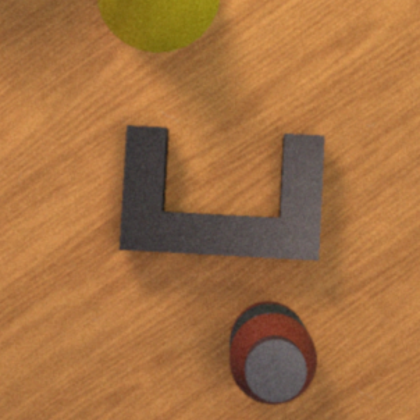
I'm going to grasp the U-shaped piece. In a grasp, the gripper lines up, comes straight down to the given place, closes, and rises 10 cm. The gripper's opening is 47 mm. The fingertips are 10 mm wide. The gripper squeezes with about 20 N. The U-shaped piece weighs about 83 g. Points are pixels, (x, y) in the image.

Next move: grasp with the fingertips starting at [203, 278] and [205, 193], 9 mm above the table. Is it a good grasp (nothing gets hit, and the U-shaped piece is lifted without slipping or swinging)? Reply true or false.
true
